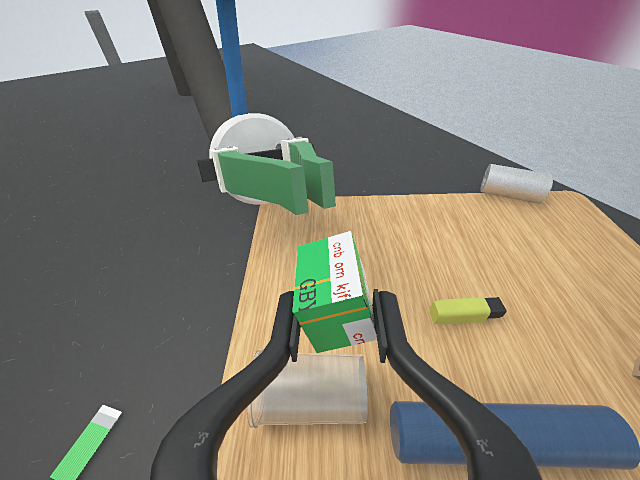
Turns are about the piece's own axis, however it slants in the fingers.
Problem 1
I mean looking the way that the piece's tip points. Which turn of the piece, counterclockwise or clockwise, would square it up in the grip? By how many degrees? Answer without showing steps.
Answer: 17° clockwise
